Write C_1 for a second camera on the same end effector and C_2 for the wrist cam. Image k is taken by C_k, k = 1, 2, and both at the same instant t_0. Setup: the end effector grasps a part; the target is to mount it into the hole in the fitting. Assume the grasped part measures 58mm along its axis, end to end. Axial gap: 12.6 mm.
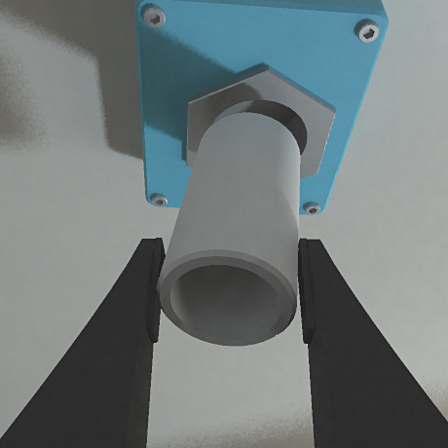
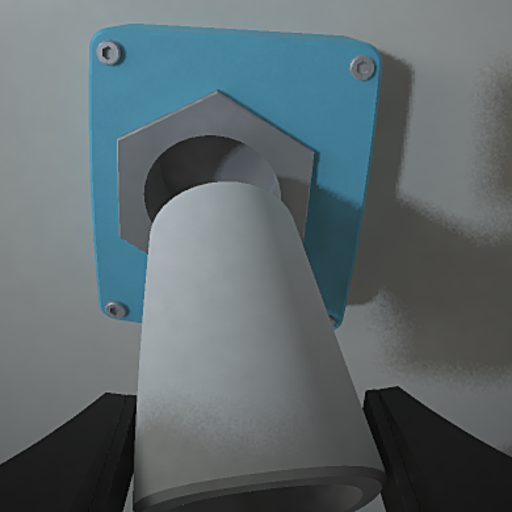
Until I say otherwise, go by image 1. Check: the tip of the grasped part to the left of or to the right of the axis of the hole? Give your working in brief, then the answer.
Tip at (248, 158), hole at (257, 141)
Gap along the axis ≈ 12.6 mm
Pushed straight in, it lands at (247, 131)
Its miss has a component of 9.0 px left
Scale that way ≈ 3.16 px/mm
Offset = 9.0 / 3.16 = 2.8 mm
So: Left

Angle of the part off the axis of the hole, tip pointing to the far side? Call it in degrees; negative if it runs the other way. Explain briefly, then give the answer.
If it were straight, the part would be seen about 43° from end-on
It's seen about 33° from end-on
Its back end leans 43 - 33 = 10° to the near side, so its tip points to the far side
So: 10

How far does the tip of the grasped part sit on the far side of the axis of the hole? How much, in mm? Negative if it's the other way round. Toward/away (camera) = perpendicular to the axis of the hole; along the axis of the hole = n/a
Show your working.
Image 1: tip at (248, 158), hole at (257, 141)
Image 2: tip at (223, 242), hole at (211, 200)
Let g be the gap along the axis, d the offset away from image 1's camera, and s the offset to the right in image 1
s ≈ -2.9 mm
In image 1 it looks 5.0 mm out along the axis: 0.65 g + 0.76 d + 0.01 s = 5.0
In image 2 it looks 8.4 mm out along the axis: 0.43 g - 0.87 d + 0.24 s = 8.4
Solving: g = 12.7 mm, d = -4.2 mm
So: -4.2

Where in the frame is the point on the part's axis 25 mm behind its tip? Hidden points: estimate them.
(240, 210)

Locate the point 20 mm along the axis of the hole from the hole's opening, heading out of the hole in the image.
(259, 186)

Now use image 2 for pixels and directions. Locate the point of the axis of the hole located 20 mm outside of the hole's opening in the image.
(204, 243)

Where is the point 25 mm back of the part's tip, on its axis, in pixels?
(235, 333)

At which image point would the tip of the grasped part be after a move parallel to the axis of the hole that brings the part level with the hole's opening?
(226, 215)

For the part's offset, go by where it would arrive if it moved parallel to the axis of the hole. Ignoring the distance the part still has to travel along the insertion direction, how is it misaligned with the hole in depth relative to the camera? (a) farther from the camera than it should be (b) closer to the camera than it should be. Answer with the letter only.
a

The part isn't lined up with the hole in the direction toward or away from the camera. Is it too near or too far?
Too far

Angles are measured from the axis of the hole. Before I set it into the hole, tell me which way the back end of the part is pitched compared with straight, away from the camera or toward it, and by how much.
Away from the camera by 9°

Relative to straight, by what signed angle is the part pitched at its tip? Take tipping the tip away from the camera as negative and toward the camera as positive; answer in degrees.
+9°
